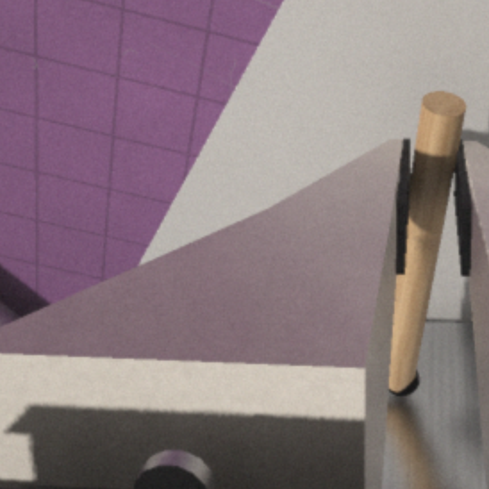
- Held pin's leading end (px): (396, 382)
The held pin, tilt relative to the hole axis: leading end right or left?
Left
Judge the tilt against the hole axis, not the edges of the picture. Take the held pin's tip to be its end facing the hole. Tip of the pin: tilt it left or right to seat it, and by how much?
Right by 8.6°
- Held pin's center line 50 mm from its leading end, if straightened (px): (385, 220)
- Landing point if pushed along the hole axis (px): (397, 393)
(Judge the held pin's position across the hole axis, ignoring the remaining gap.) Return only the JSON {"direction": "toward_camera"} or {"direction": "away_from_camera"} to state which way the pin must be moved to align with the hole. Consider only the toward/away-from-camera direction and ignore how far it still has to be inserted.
{"direction": "away_from_camera"}
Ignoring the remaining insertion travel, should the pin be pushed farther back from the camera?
Yes.
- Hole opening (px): (402, 379)
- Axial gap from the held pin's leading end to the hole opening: 4.0 mm
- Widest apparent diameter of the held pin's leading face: 19 px
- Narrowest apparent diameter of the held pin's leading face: 17 px
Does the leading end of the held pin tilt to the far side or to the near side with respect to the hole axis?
Near side
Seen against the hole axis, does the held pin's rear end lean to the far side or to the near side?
Far side
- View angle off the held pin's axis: 35.5 degrees
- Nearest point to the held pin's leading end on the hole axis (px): (401, 369)
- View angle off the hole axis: 32.2 degrees
